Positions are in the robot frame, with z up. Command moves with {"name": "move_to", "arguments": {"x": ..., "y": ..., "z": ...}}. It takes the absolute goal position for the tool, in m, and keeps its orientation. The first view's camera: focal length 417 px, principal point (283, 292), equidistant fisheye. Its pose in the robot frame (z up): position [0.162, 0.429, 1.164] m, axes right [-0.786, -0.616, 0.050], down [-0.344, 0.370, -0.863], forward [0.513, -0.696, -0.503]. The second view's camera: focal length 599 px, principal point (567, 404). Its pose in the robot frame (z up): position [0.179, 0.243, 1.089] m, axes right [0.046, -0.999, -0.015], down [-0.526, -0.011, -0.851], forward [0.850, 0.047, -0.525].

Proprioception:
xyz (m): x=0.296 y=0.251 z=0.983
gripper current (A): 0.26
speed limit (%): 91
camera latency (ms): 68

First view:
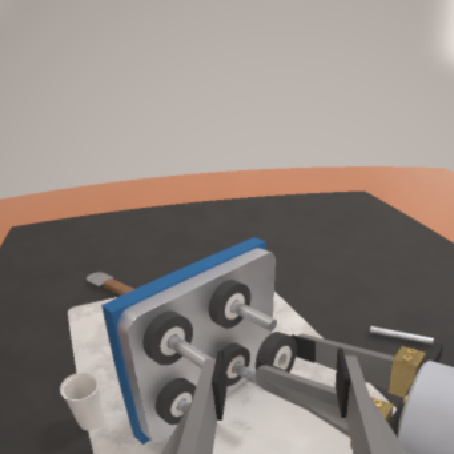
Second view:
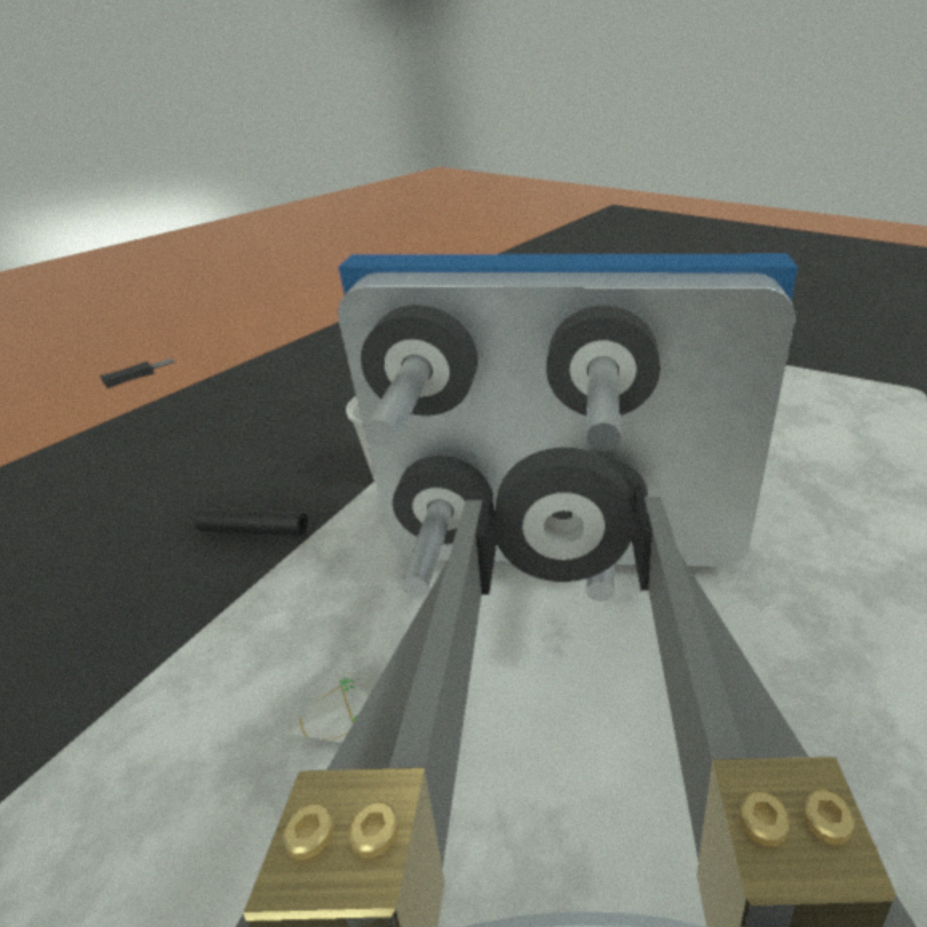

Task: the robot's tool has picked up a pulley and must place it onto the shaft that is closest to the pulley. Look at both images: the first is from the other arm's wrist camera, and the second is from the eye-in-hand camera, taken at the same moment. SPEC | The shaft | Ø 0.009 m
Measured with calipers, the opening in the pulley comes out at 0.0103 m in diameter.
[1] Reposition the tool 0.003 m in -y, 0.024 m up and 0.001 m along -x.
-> {"name": "move_to", "arguments": {"x": 0.295, "y": 0.248, "z": 1.007}}
